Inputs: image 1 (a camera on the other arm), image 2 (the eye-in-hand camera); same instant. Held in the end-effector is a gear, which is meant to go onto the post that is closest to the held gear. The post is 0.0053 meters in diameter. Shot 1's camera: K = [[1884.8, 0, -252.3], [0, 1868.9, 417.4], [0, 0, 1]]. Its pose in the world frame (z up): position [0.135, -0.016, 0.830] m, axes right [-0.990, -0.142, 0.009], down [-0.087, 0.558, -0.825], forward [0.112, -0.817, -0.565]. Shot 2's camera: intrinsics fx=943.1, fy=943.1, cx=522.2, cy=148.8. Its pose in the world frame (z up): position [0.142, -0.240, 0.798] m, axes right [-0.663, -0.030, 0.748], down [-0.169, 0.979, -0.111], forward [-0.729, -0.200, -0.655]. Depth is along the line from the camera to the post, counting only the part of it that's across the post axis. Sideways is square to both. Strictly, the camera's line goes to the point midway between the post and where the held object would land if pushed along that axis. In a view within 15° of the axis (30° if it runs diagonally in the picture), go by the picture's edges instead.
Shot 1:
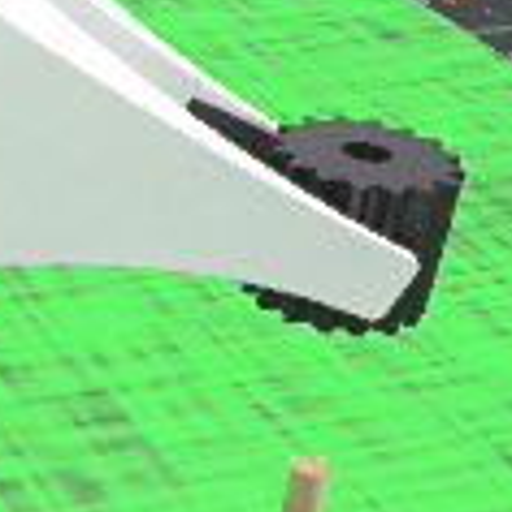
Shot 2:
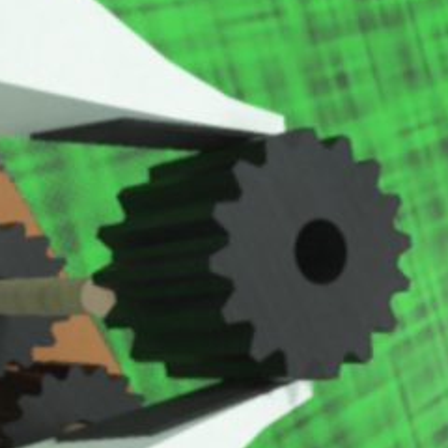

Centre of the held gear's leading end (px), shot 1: (331, 293)

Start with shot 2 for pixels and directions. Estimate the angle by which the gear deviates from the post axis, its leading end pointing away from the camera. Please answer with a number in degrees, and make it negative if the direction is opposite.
-3

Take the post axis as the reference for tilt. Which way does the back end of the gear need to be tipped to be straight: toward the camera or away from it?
The back end needs to be tipped toward the camera.
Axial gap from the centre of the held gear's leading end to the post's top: 2.69 cm

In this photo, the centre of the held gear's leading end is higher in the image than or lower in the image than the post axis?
Higher

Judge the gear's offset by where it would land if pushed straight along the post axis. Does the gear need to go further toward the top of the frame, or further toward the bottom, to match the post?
Further toward the bottom
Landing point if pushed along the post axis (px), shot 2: (92, 272)
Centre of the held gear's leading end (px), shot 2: (200, 266)

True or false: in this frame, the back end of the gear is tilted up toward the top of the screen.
True

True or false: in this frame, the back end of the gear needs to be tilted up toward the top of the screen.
False
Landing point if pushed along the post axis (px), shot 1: (296, 452)

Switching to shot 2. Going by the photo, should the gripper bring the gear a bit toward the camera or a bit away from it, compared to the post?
A bit away from the camera, 1.2 mm.

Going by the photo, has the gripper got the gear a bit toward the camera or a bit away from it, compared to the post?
A bit toward the camera, 1.2 mm.
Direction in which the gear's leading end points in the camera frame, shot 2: [-0.78, 0.15, 0.61]
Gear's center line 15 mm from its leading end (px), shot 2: (283, 256)
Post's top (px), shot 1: (309, 464)
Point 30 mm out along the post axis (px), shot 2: (224, 292)
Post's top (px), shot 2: (101, 295)
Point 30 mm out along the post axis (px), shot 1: (349, 284)
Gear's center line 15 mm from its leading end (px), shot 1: (356, 193)
